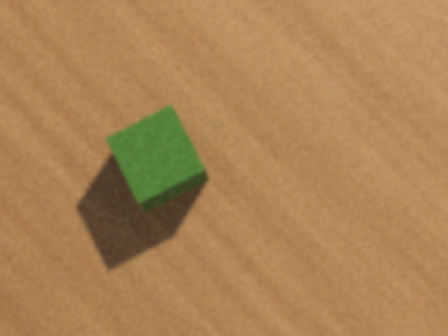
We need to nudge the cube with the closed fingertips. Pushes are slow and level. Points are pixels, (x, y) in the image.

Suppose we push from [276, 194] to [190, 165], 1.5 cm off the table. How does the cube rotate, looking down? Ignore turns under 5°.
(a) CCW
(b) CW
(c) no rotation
c
